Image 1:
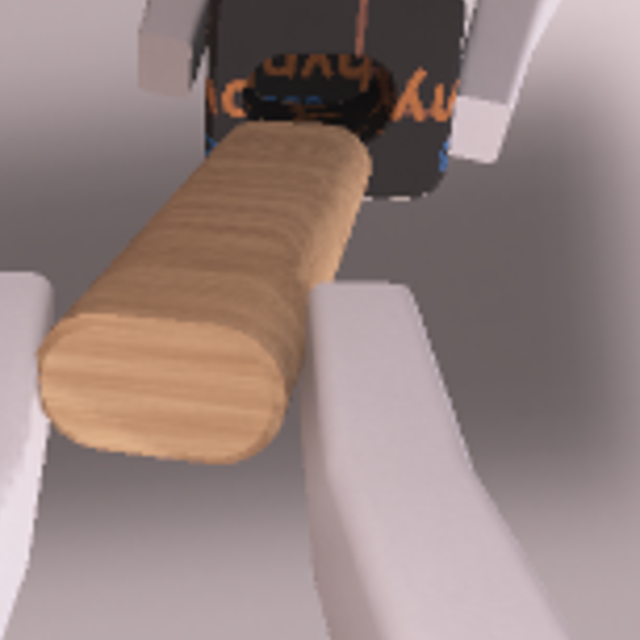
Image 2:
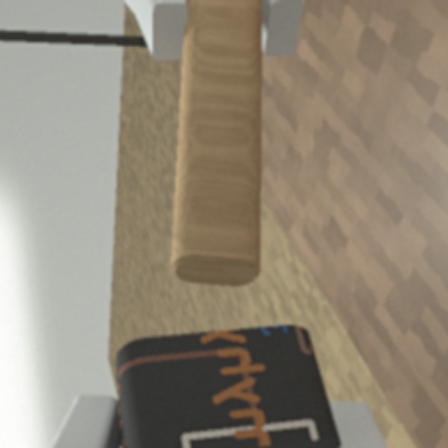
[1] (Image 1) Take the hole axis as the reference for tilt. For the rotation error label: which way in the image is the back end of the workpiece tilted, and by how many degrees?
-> Left, 8°
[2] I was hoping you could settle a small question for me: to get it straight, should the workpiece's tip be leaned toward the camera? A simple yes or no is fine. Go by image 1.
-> Yes
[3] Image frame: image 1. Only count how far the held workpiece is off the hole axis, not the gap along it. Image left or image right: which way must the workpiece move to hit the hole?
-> Image right
